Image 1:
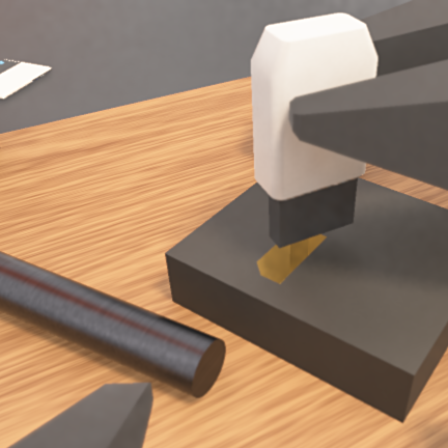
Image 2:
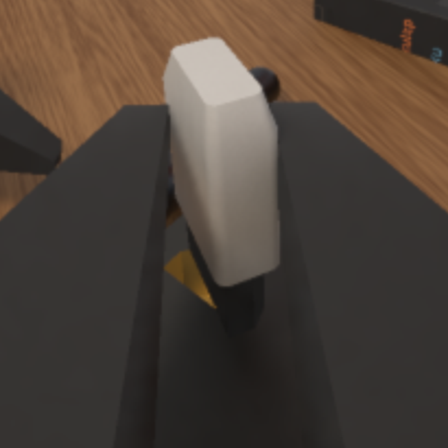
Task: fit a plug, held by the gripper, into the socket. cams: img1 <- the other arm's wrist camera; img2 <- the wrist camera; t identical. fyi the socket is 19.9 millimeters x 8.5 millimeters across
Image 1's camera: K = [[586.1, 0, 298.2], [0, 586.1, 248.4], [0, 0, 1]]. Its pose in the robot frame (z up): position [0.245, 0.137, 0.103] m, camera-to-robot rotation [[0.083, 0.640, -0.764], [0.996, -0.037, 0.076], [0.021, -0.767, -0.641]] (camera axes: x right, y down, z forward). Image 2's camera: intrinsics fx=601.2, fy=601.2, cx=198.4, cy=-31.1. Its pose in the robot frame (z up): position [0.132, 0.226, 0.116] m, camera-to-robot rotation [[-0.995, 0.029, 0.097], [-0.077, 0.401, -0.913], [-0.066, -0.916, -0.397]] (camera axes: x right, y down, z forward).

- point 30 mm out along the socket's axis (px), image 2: (205, 157)
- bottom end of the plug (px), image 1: (308, 226)
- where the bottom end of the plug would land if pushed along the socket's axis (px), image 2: (229, 303)
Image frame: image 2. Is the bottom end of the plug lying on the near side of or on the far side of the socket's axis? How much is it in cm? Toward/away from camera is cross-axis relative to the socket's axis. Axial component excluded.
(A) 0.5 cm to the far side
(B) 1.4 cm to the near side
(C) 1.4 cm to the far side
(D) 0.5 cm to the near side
D
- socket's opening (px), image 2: (215, 281)
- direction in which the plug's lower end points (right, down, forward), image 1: [-0.02, 0.77, 0.64]
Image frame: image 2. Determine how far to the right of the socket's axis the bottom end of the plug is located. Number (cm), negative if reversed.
0.2
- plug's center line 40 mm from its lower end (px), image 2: (215, 99)
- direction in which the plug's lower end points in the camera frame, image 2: [0.07, 0.92, 0.40]
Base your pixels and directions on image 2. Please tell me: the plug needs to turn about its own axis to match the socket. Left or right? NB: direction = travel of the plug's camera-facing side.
right
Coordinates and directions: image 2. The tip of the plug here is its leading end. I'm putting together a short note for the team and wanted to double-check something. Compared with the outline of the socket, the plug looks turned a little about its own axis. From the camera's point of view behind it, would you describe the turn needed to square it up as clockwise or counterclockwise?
Counterclockwise
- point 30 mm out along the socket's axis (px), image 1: (290, 137)
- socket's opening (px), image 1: (289, 252)
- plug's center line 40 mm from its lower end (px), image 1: (315, 56)
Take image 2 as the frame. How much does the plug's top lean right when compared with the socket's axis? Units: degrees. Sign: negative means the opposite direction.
0
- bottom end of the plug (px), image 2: (228, 283)
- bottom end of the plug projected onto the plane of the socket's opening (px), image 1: (307, 243)
